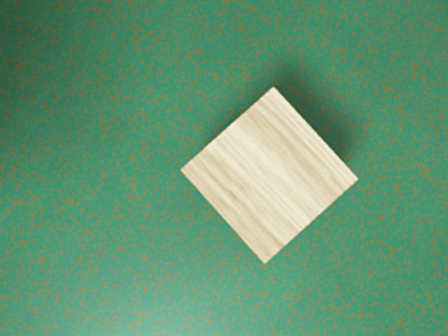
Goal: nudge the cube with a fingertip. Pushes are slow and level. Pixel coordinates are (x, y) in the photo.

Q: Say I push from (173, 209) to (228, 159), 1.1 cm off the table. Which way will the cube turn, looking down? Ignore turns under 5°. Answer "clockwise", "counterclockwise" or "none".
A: clockwise
